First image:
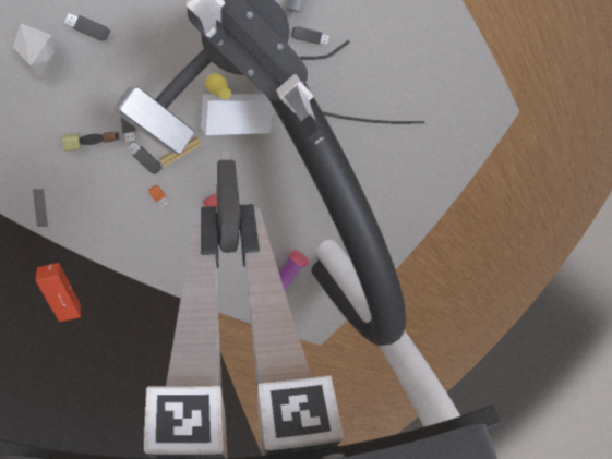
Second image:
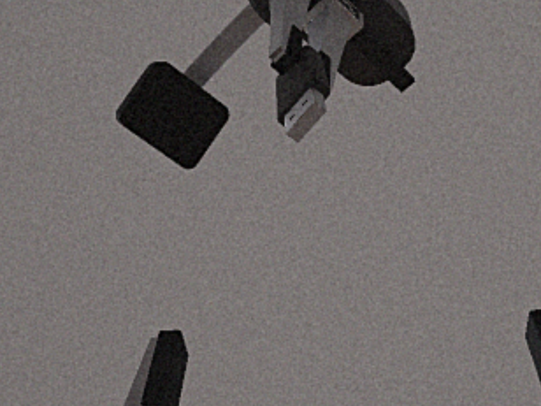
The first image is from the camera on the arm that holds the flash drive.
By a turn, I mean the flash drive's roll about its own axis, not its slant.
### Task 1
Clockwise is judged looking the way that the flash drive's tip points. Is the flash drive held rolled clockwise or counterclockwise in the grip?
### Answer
Clockwise
